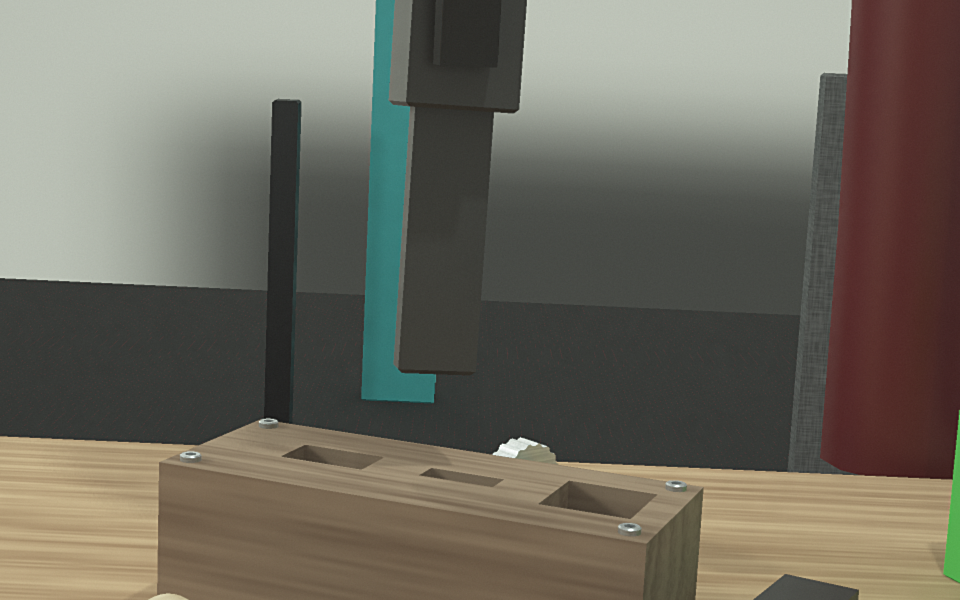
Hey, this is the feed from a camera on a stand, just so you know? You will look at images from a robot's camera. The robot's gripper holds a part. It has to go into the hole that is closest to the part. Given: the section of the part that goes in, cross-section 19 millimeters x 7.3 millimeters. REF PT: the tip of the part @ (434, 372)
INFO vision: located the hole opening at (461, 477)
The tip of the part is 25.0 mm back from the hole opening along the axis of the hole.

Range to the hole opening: 40.2 cm
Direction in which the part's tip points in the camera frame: [-0.07, 0.99, 0.12]
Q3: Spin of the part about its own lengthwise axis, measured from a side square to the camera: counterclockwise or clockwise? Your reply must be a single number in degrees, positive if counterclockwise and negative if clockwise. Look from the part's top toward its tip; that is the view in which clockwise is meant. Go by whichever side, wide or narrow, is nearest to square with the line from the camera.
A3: 11
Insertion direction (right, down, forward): [-0.05, 0.98, 0.17]
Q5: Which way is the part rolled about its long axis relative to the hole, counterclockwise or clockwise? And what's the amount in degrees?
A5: 33° counterclockwise
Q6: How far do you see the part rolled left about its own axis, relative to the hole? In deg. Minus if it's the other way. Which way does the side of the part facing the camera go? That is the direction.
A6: -33
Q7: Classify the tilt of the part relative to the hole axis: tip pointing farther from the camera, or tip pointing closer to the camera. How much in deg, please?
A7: 3° closer
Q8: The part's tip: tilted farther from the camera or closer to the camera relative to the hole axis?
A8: Closer
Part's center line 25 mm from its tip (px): (441, 269)
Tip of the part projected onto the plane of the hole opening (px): (429, 472)
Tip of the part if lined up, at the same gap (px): (466, 376)
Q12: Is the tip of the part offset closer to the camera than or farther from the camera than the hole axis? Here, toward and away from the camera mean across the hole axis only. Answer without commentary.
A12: Farther
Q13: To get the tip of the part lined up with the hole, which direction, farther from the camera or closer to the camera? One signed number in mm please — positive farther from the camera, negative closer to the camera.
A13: -3.2
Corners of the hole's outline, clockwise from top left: (418, 475), (431, 467), (504, 479), (492, 487)
